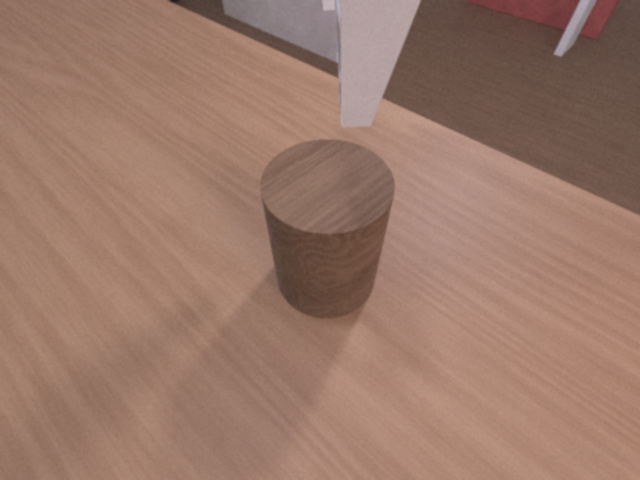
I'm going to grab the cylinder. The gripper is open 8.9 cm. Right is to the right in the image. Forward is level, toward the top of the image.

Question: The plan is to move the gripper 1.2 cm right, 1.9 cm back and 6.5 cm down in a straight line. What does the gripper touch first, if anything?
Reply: The cylinder
